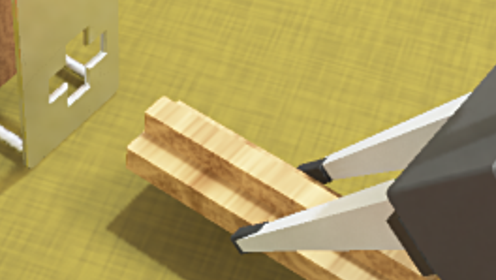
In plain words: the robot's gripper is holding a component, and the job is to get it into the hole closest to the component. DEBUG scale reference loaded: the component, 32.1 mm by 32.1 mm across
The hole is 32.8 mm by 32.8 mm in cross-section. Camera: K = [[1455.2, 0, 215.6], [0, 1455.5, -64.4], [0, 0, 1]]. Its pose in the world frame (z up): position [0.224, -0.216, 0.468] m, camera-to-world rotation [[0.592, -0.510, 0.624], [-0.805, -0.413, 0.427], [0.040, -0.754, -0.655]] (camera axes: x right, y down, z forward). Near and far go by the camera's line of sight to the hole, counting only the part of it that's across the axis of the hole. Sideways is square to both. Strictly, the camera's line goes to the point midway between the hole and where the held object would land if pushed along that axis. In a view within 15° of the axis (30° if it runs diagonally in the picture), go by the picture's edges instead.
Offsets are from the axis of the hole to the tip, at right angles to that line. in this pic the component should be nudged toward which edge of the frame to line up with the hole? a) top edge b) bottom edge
a
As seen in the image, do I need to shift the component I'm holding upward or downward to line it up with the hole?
upward
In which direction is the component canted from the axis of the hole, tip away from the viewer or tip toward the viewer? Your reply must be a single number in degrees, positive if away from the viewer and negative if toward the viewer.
0.0
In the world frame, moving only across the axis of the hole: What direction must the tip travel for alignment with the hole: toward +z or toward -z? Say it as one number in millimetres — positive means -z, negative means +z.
-5
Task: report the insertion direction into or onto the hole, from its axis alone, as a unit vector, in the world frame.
[0.00, 1.00, 0.00]
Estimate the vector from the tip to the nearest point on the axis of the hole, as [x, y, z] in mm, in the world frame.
[6.1, 0.0, 4.7]
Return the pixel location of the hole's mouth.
(78, 66)
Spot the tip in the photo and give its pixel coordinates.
(151, 132)
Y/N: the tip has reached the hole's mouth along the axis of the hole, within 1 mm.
No
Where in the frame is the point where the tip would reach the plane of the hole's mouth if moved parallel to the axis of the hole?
(68, 83)
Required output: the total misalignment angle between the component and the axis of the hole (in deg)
0.0
